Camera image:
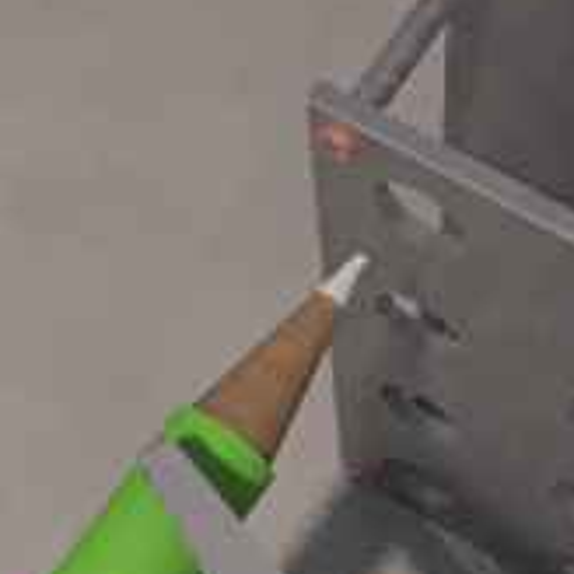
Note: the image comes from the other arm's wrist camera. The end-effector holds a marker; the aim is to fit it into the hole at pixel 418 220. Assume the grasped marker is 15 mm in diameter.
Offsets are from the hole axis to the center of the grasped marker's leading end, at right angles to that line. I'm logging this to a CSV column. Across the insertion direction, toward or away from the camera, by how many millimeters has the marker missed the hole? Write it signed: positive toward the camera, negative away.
15.8
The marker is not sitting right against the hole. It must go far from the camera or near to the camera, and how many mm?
Far from the camera, by 15.8 mm.
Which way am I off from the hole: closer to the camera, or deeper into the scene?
Closer to the camera.
